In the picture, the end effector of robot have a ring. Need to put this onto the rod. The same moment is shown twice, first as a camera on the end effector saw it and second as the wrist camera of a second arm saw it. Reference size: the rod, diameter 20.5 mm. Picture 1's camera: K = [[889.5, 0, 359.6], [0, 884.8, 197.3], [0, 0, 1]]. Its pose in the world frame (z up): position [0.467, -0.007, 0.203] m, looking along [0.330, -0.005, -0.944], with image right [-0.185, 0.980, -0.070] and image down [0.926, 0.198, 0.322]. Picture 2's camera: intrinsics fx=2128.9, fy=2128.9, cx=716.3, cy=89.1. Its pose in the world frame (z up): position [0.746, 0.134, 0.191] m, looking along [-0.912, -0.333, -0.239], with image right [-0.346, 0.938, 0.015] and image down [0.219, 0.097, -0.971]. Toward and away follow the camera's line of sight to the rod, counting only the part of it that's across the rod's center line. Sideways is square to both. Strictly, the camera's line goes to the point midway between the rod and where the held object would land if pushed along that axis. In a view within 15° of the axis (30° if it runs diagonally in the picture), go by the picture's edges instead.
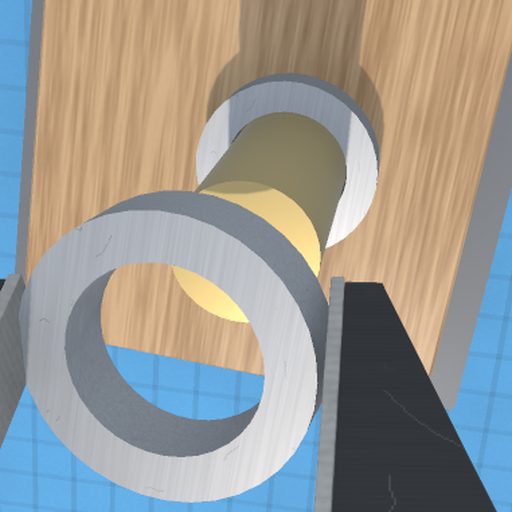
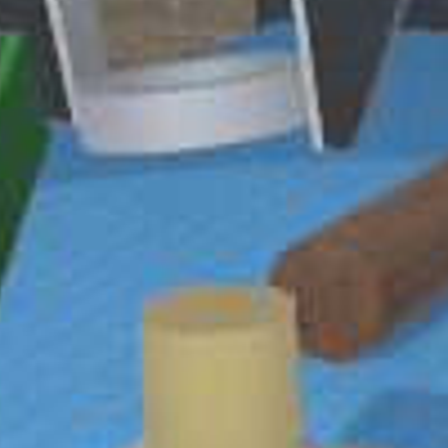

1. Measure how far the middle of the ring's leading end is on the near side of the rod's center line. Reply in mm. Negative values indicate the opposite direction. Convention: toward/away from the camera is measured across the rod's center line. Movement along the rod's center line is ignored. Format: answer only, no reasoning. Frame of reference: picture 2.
-1
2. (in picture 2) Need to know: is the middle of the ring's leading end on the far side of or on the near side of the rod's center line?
Far side
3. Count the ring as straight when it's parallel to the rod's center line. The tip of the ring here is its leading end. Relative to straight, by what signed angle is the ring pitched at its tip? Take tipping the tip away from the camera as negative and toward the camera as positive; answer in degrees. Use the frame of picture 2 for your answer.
+6°
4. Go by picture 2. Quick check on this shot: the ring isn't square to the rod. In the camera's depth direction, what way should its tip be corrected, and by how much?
Away from the camera, 6°
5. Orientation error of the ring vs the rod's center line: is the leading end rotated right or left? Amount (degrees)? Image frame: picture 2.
6° right
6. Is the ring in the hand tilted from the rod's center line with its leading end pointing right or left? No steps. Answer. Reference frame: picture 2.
Right
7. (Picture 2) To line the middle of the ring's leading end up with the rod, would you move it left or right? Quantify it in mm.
0 mm
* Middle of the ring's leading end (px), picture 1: (191, 331)
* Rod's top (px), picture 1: (244, 253)
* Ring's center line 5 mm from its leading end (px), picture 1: (173, 351)
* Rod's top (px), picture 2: (217, 307)
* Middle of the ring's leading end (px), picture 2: (206, 129)
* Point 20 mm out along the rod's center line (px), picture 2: (211, 163)
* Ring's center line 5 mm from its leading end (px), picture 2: (200, 91)
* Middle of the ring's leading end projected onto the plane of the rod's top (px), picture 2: (214, 304)
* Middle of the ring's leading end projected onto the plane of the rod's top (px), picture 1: (237, 247)
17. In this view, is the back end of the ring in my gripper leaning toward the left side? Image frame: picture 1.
Yes
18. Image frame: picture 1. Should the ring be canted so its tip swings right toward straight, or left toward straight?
Left
